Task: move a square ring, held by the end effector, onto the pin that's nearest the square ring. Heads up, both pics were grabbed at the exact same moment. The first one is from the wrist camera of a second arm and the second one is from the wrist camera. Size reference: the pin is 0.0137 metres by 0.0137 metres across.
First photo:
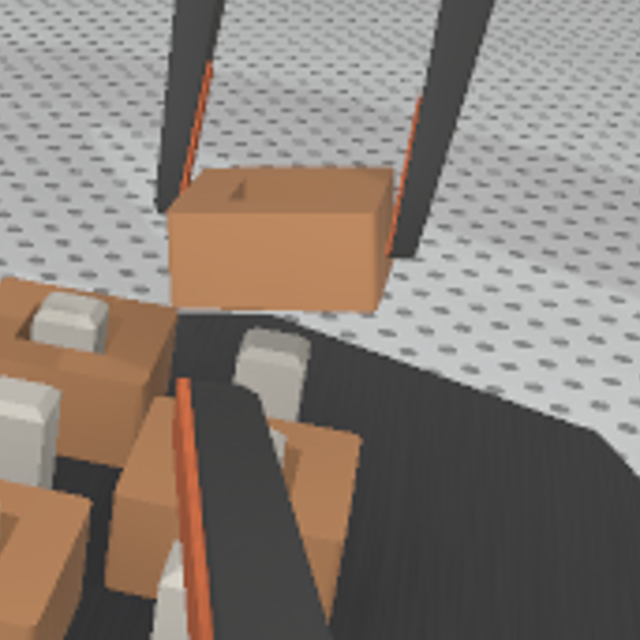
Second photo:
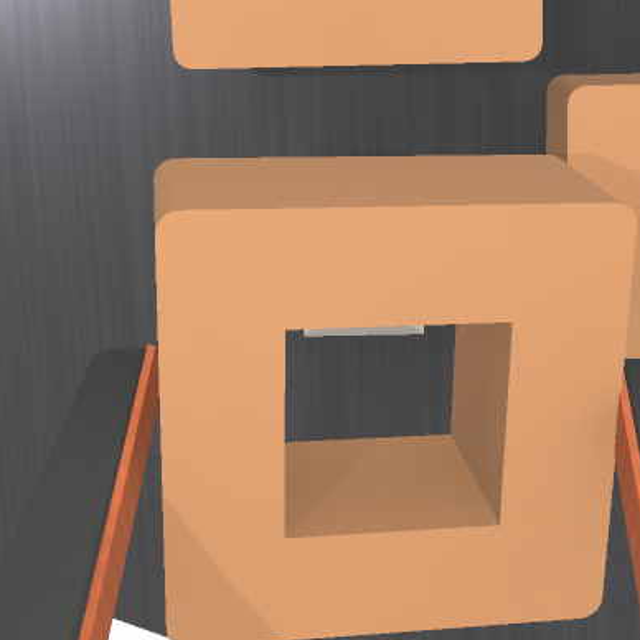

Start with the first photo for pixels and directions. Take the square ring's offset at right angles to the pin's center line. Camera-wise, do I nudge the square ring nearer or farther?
nearer
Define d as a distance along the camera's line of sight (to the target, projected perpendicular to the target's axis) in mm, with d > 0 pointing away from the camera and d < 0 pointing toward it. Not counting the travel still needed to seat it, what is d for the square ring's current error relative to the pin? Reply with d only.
4.9
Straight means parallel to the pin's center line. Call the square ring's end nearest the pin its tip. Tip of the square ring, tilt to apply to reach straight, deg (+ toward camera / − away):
-6°
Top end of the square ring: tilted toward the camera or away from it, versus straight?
Away
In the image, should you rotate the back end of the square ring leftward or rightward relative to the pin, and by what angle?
Rightward, 10°
